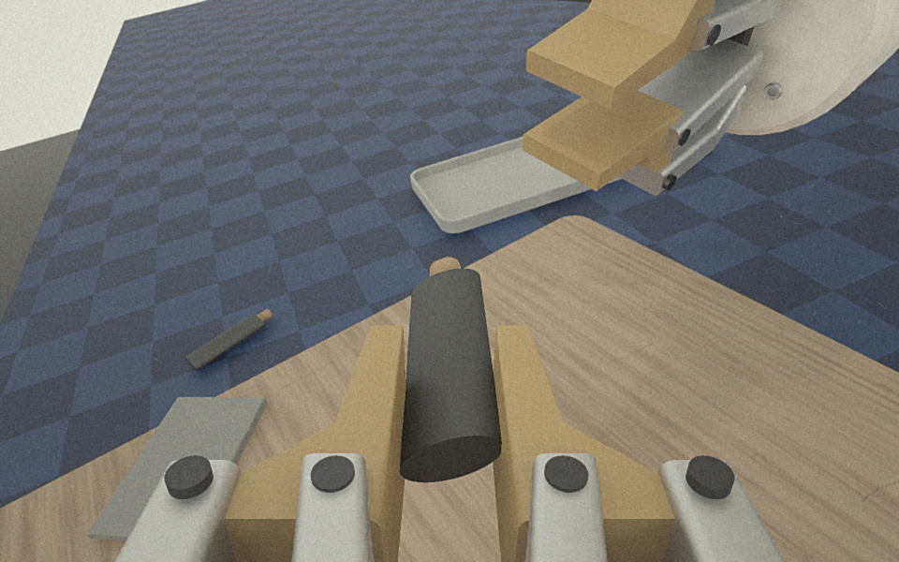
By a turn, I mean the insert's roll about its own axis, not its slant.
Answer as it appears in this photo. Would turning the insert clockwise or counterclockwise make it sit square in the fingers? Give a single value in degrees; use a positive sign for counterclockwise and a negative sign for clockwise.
-22

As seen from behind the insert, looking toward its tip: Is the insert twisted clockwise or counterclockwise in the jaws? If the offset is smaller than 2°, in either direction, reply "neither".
counterclockwise

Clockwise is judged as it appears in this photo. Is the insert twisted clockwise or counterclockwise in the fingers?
counterclockwise

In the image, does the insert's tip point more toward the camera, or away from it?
away

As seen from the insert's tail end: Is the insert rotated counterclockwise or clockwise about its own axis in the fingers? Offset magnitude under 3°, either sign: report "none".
counterclockwise
